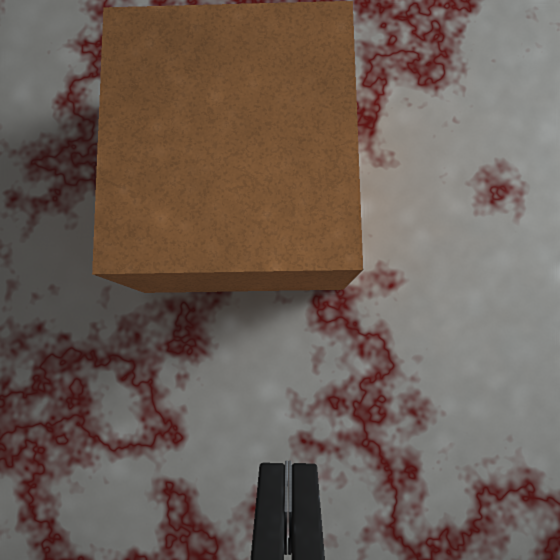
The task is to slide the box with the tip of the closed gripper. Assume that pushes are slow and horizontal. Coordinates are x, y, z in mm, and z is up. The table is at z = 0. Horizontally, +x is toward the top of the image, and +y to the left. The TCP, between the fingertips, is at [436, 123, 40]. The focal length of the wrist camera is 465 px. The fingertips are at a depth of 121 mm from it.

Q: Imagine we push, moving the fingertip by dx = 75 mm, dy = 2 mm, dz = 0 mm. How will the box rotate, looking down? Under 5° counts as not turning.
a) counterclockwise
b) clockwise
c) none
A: a

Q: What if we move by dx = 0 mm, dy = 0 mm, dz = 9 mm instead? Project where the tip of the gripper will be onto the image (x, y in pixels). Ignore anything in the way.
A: [288, 491]
